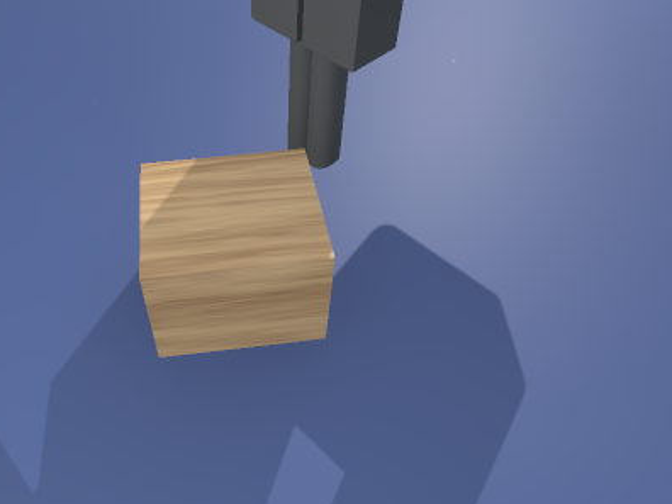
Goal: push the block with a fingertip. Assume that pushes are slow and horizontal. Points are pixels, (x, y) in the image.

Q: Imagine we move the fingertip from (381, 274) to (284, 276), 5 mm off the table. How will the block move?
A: It slides along with almost no turn.
